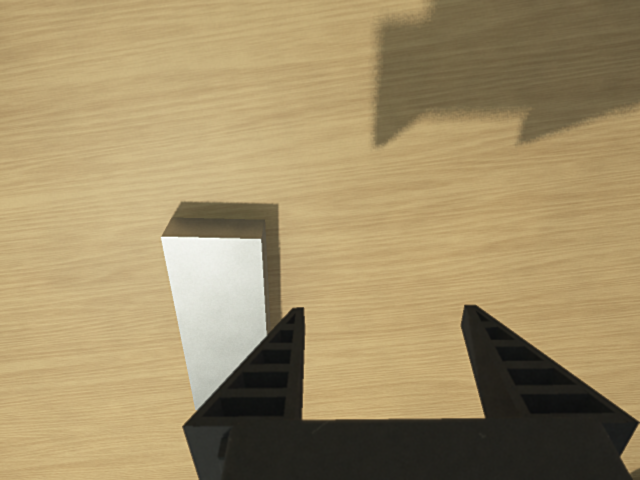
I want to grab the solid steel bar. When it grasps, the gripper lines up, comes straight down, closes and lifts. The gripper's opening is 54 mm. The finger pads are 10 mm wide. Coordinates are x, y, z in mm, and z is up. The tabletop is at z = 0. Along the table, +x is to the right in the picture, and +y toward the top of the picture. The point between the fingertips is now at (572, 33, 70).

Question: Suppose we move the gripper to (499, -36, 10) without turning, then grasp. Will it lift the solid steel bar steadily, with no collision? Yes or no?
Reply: Yes

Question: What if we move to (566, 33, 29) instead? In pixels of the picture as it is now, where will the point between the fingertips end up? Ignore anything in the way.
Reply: (357, 247)

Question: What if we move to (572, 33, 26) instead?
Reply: (372, 244)

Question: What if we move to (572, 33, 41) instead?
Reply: (375, 265)

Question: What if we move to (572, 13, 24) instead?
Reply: (368, 279)
